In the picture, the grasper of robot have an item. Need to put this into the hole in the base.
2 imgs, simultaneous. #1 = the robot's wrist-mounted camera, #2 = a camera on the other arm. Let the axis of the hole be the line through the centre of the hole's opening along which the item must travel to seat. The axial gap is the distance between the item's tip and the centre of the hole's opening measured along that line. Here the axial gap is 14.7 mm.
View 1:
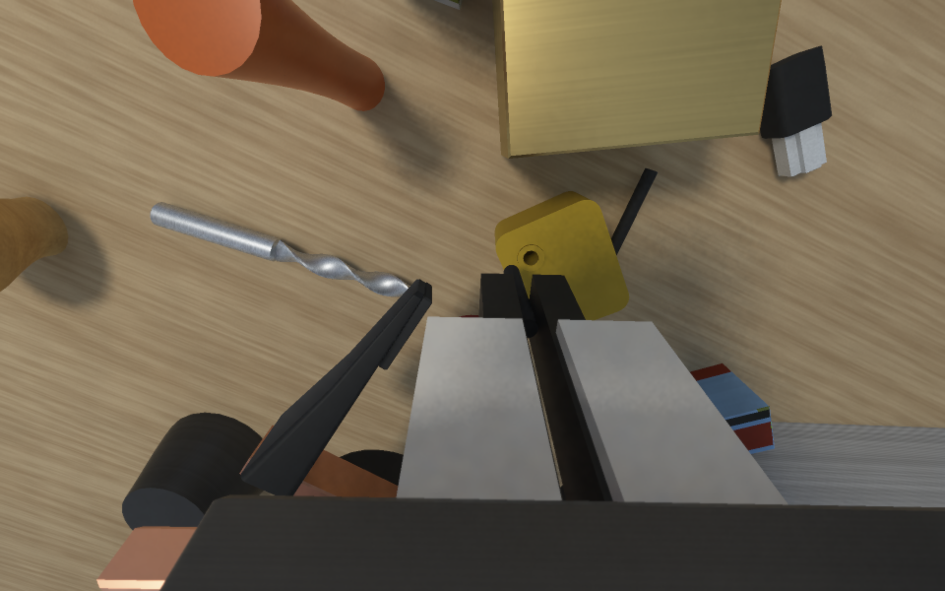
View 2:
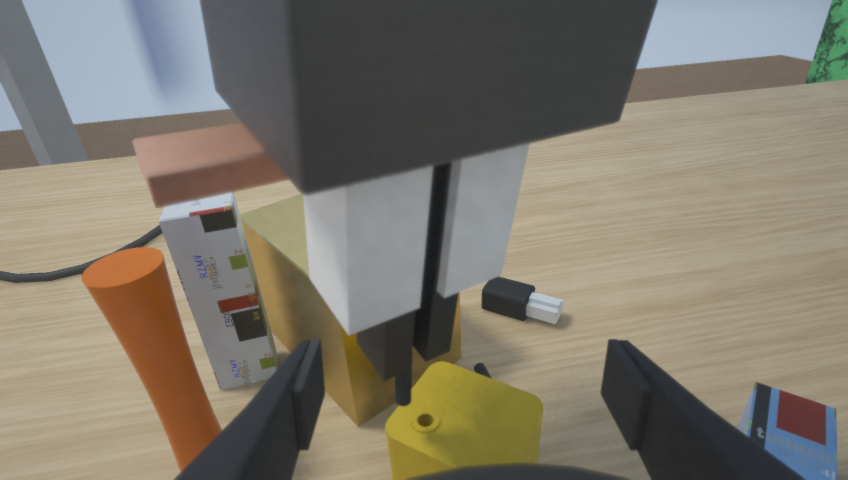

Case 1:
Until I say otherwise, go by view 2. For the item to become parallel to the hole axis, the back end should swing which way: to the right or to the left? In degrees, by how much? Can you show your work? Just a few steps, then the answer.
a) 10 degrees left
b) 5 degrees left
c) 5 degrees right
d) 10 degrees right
Tip at [403, 399]
10 mm back along its center line: [403, 376]
If it were straight, that would be at [400, 375]
The difference has a component of 2.7 px to the right
At about 3.43 px/mm, that's 2.7 / 3.43 = 0.8 mm
Its back end leans asin(0.8 / 10) = 5° that way, so its tip points to the left
=> b

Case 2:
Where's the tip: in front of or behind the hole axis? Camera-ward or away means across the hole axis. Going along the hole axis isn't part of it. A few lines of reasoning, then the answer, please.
View 2: tip at [403, 399], hole at [425, 419]
View 1: tip at [511, 272], hole at [531, 258]
Let g be the gap along the axis, d the offset away from view 2's camera, and s the offset to the right in view 2
s ≈ -6.3 mm
In view 2 it looks 6.1 mm out along the axis: 0.64 g + 0.76 d + 0.02 s = 6.1
In view 1 it looks 1.8 mm out along the axis: 0.28 g - 0.58 d + 0.76 s = 1.8
Solving: g = 14.8 mm, d = -4.2 mm
=> In front

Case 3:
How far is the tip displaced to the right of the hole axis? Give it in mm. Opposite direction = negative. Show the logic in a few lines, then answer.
Tip at [403, 399], hole at [425, 419]
Gap along the axis ≈ 14.7 mm
Pushed straight in, it lands at [406, 432]
Its miss has a component of 19.7 px to the left
Scale that way ≈ 3.12 px/mm
Offset = 19.7 / 3.12 = 6.3 mm
=> -6.3
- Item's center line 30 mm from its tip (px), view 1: [523, 316]
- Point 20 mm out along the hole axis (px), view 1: [537, 276]
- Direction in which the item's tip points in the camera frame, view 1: [0.00, -0.43, 0.90]
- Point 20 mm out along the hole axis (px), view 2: [421, 374]
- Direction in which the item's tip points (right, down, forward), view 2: [-0.03, 0.85, 0.52]
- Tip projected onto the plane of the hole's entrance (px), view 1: [509, 259]
